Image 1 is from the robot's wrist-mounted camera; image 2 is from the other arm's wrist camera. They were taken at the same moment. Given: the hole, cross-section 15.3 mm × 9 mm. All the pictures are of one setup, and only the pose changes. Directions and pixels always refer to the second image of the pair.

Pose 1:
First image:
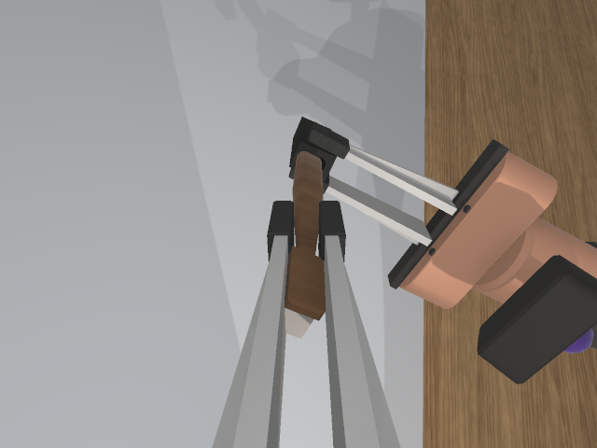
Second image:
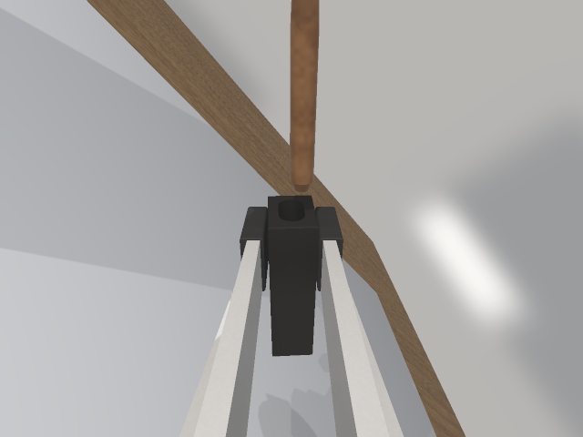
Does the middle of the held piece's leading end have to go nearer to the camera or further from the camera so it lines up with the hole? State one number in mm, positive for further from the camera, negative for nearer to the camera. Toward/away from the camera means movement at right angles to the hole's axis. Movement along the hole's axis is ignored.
-4

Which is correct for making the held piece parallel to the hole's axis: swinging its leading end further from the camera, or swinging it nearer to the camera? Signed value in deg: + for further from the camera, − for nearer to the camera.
1
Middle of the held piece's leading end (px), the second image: [301, 186]
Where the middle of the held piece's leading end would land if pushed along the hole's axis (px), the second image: [300, 204]

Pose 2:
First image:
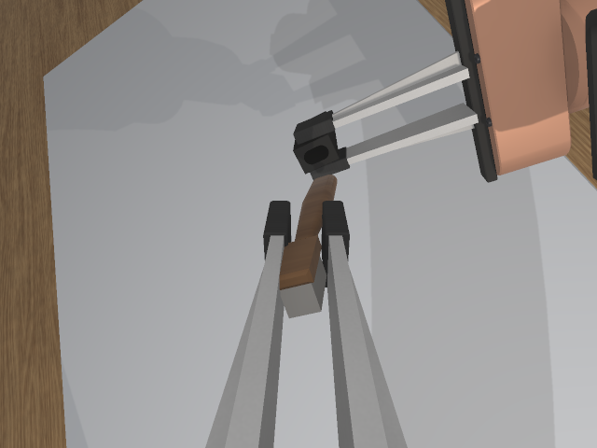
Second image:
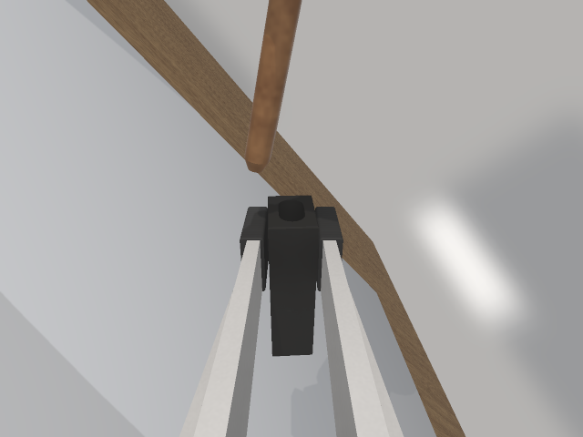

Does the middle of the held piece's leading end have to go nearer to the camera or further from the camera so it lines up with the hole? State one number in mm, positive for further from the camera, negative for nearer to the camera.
0

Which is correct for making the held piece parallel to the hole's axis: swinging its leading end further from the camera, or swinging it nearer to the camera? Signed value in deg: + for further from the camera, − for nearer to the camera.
0
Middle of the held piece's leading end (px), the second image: [256, 167]
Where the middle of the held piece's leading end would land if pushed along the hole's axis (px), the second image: [258, 211]
